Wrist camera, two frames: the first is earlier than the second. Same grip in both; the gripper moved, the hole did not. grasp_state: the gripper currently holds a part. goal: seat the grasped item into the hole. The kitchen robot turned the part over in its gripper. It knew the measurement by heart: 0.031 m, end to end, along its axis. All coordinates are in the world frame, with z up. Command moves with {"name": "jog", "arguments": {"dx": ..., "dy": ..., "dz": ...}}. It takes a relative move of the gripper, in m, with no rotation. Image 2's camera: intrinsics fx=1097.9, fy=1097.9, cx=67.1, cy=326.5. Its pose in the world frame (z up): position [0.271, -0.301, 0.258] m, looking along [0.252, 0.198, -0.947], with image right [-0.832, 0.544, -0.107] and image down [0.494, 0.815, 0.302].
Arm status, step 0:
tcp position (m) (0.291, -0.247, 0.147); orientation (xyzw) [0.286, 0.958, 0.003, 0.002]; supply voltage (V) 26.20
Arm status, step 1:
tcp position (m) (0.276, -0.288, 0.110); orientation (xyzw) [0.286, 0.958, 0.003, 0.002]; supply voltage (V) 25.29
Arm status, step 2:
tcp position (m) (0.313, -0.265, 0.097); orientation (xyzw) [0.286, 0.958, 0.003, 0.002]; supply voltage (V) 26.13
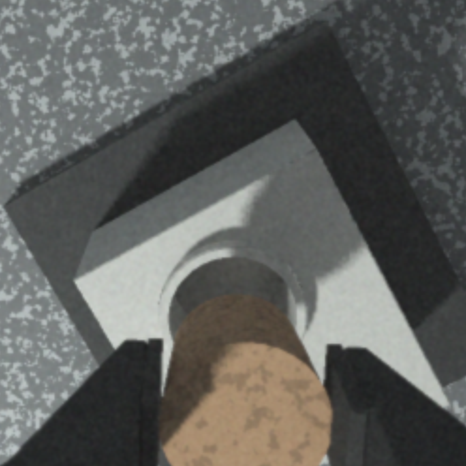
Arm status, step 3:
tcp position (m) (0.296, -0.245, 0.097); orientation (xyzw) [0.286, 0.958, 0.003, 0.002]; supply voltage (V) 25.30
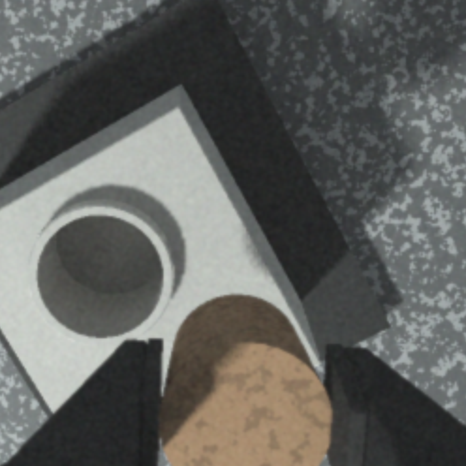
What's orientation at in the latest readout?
[0.286, 0.958, 0.003, 0.002]
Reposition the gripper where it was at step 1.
{"name": "jog", "arguments": {"dx": -0.020, "dy": -0.043, "dz": 0.013}}
